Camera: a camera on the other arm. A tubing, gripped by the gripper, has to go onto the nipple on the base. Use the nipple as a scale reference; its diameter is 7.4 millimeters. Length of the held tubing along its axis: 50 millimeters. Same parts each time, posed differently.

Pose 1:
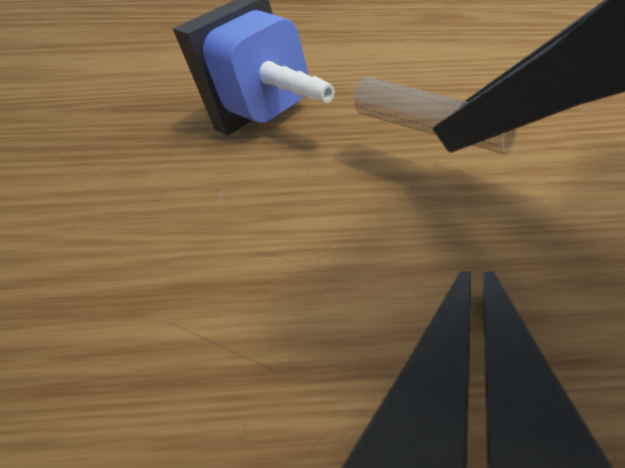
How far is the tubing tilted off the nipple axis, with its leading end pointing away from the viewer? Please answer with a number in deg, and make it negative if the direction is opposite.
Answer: -1
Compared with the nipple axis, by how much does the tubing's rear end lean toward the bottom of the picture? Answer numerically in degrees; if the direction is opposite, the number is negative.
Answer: -3
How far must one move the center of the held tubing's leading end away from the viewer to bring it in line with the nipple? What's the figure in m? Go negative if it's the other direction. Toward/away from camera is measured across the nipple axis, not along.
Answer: -0.0024
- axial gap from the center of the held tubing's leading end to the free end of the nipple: 0.0119 m

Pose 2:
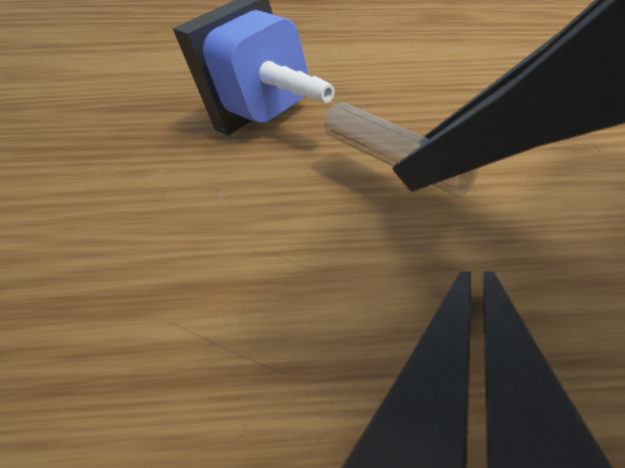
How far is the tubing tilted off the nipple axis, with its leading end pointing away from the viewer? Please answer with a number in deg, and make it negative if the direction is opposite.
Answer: 4
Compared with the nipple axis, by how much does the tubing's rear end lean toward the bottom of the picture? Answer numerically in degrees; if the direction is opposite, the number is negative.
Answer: 3
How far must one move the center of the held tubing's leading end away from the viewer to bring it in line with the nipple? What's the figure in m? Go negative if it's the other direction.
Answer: 0.0006
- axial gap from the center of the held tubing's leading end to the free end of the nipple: 0.0067 m

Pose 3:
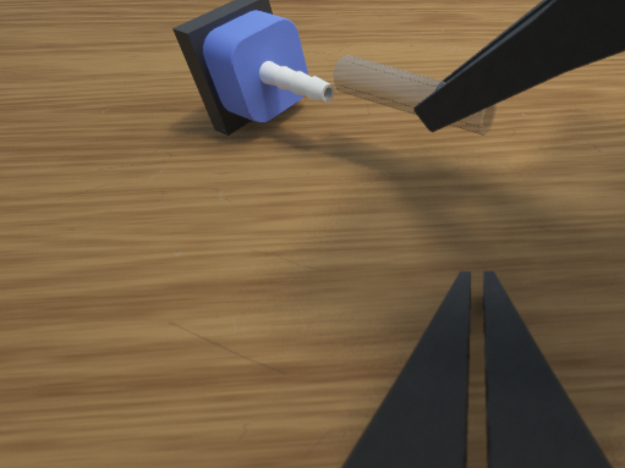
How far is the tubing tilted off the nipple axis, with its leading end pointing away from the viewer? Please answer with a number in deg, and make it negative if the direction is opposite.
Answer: -5
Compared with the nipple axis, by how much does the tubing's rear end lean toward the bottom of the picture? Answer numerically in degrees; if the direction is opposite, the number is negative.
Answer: -2
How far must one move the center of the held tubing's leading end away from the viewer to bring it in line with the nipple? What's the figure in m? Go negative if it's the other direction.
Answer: -0.0013
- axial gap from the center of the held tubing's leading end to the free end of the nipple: 0.0031 m

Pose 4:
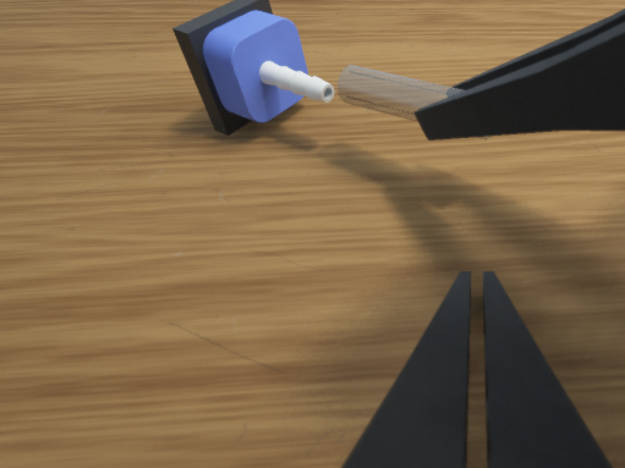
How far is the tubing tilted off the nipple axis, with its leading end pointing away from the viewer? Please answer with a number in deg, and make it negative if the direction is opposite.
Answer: 3
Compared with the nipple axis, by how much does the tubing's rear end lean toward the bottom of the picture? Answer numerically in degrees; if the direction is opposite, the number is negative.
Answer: -4
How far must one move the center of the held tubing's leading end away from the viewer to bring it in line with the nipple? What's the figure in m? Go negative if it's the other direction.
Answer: 0.0003
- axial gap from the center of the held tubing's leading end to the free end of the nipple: 0.0074 m

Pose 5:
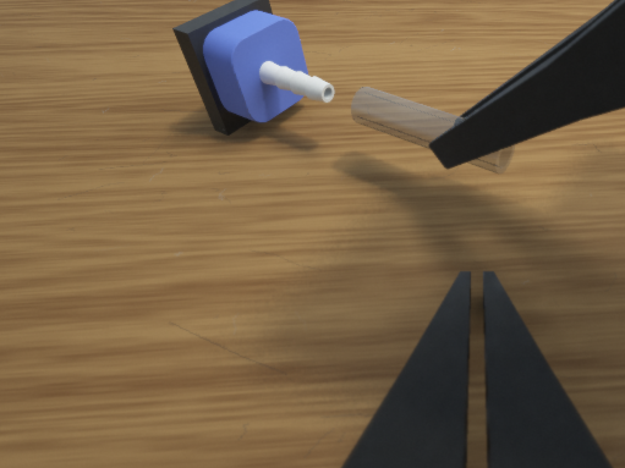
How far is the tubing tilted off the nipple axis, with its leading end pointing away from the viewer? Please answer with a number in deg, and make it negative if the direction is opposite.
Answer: 0
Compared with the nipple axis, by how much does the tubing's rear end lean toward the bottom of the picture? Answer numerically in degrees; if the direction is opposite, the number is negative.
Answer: 0
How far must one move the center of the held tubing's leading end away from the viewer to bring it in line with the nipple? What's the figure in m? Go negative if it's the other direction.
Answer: 0.0000
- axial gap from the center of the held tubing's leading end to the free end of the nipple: 0.0138 m

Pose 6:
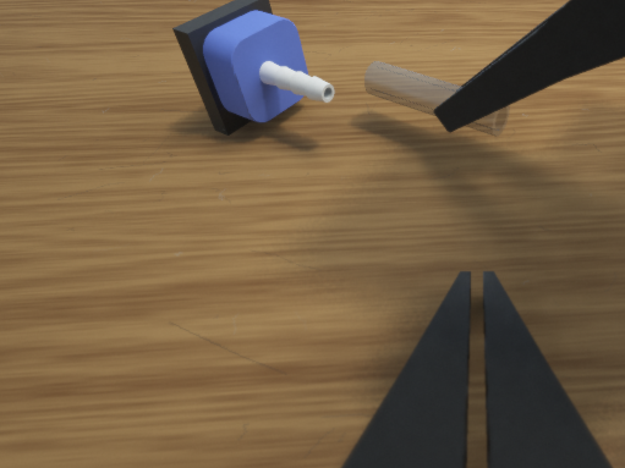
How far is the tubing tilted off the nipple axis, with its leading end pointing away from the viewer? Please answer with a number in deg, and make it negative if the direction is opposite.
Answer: 0
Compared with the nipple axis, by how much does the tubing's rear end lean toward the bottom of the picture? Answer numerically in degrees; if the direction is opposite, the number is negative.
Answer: 0
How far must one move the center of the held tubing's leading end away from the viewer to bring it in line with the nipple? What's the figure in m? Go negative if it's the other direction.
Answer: -0.0203
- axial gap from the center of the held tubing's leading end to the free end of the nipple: 0.0008 m
